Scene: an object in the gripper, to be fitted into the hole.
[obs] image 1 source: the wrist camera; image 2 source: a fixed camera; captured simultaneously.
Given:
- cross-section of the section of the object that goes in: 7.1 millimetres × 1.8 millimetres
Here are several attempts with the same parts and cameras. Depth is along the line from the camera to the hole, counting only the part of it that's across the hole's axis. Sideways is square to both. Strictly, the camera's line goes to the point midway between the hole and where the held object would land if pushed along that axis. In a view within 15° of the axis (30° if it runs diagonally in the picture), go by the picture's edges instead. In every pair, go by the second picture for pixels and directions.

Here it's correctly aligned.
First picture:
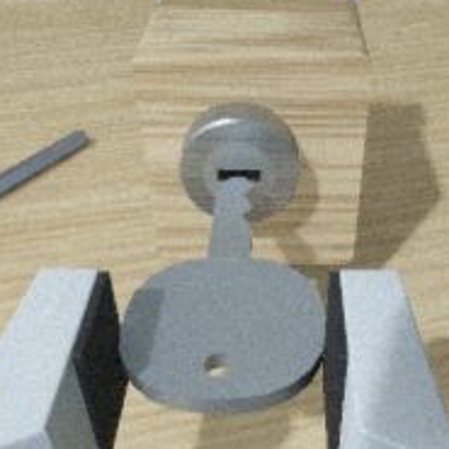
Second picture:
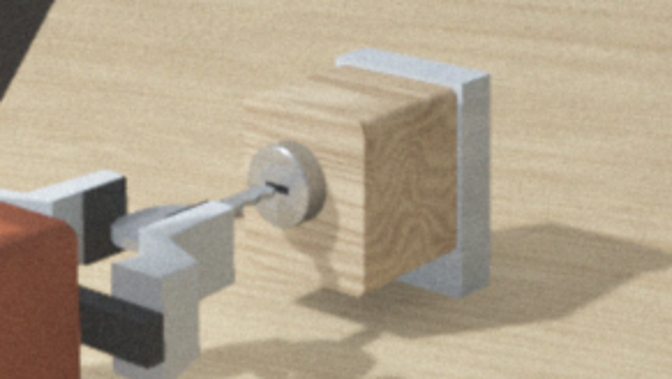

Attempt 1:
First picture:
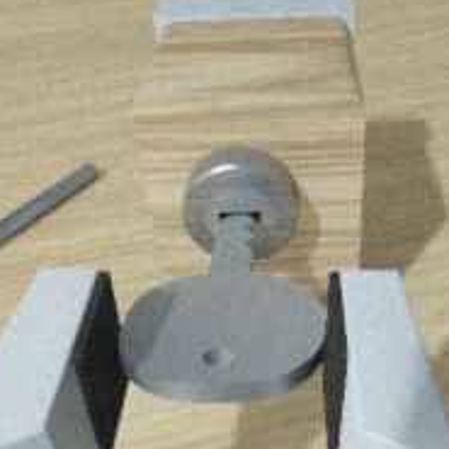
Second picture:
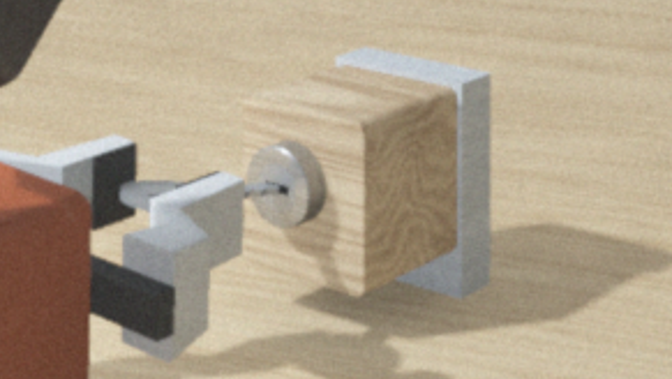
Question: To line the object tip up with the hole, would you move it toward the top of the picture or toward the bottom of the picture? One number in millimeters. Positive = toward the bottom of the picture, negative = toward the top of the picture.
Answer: -0.1
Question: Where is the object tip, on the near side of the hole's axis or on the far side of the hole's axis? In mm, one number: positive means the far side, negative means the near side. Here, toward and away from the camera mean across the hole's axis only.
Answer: 0.0
